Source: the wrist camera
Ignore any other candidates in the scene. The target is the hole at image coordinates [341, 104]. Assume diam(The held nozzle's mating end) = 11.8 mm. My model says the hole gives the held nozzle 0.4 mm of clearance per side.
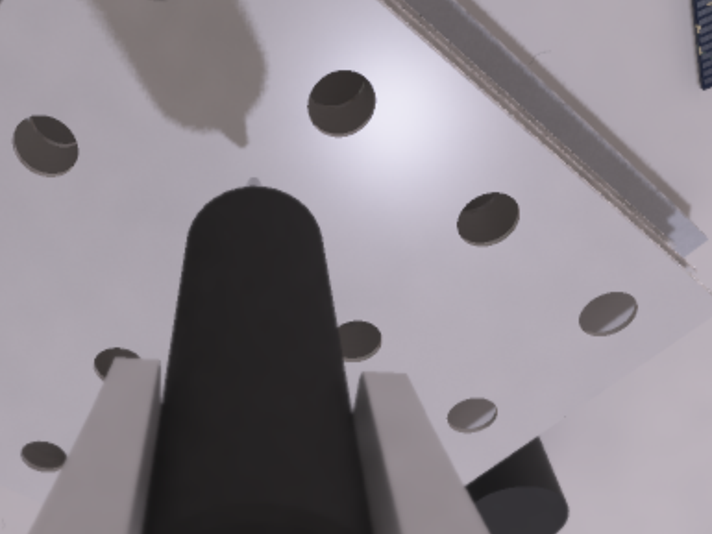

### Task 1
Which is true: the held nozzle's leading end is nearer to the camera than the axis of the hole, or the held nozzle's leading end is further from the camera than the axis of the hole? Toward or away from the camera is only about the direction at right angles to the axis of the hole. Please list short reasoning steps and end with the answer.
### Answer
Leading end at (253, 183), hole at (341, 104)
Gap along the axis ≈ 9.5 mm
Pushed straight in, it lands at (253, 160)
Its miss has a component of 40.7 px further from the camera
Scale that way ≈ 5.09 px/mm
Offset = 40.7 / 5.09 = 8.0 mm
=> Further

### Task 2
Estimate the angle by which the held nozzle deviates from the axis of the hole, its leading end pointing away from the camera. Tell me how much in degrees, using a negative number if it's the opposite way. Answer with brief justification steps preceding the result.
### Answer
If it were straight, the held nozzle would be seen about 27° from end-on
It's seen about 23° from end-on
Its back end leans 27 - 23 = 4° nearer to the camera, so its leading end points further from the camera
=> 4

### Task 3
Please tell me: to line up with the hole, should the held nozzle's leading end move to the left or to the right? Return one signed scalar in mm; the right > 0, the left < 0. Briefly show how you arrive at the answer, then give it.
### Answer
Leading end at (253, 183), hole at (341, 104)
Gap along the axis ≈ 9.5 mm
Pushed straight in, it lands at (253, 160)
Its miss has a component of 94.5 px to the left
Scale that way ≈ 5.36 px/mm
Offset = 94.5 / 5.36 = 17.6 mm
=> 17.6

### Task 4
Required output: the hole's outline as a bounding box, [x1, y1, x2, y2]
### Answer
[307, 69, 375, 137]

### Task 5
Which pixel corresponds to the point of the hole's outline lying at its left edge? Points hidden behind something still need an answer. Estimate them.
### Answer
(307, 110)

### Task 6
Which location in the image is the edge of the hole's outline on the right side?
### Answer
(375, 98)

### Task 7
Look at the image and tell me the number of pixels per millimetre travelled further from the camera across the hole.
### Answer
5.3

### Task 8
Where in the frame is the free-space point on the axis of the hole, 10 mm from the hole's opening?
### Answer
(347, 126)

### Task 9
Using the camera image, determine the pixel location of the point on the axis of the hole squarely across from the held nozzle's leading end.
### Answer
(347, 125)

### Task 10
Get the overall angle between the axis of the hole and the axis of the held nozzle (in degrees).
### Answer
4
